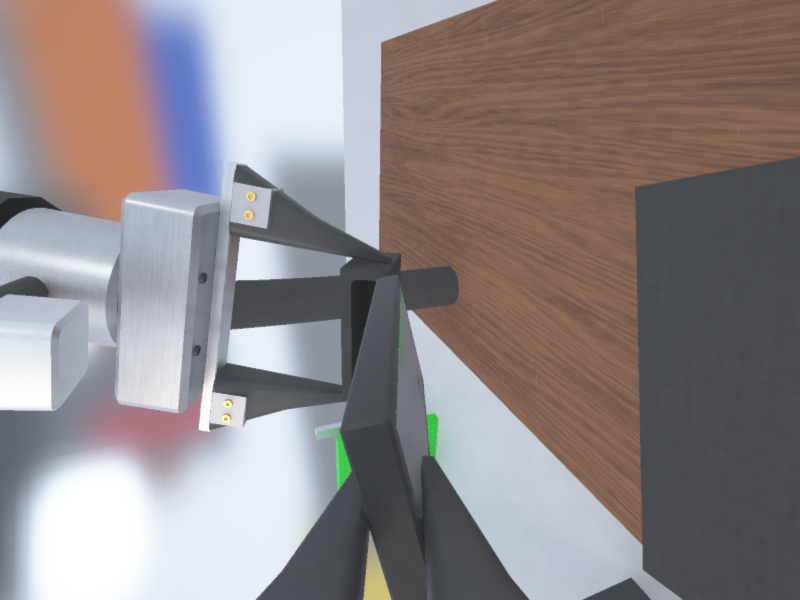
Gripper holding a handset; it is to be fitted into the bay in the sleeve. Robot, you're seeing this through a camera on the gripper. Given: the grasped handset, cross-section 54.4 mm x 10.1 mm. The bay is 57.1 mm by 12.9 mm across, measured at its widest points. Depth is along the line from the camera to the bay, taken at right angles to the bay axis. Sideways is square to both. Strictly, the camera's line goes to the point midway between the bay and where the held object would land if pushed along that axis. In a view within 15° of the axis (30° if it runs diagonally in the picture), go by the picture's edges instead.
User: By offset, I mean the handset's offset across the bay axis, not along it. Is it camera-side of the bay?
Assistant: Yes.

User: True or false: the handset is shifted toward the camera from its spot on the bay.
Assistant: True

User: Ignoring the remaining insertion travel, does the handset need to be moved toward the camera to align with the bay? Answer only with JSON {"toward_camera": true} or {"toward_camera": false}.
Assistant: {"toward_camera": false}

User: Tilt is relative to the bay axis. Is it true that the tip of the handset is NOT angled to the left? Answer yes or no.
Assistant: no

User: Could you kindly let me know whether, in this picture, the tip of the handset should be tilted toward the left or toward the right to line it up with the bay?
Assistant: The tip should be tilted toward the right.

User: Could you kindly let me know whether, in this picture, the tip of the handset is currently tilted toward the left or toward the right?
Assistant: The tip is tilted toward the left.

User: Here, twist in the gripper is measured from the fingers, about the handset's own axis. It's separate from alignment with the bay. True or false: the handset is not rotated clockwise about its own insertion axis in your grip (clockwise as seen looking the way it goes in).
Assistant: True

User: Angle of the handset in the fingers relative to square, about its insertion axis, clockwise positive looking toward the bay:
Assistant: -14°

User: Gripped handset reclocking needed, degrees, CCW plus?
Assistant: -14°

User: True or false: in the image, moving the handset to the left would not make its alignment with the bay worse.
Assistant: True

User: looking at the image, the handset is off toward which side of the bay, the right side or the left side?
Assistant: the right side

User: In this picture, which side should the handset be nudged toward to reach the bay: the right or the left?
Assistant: It should be nudged toward the left.

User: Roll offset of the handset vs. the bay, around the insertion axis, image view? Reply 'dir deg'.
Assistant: ccw 14

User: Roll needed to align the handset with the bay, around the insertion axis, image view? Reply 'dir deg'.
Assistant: cw 14
